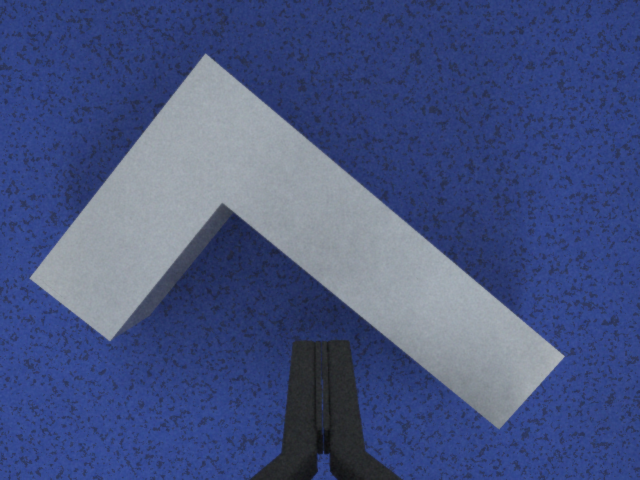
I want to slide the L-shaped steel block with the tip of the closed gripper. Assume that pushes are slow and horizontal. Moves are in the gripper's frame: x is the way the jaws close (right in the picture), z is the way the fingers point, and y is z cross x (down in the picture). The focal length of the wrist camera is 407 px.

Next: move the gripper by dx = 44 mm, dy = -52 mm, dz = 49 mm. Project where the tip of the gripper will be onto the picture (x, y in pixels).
(463, 123)

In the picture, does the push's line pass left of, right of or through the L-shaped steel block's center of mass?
Right of it

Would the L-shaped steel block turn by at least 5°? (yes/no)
yes
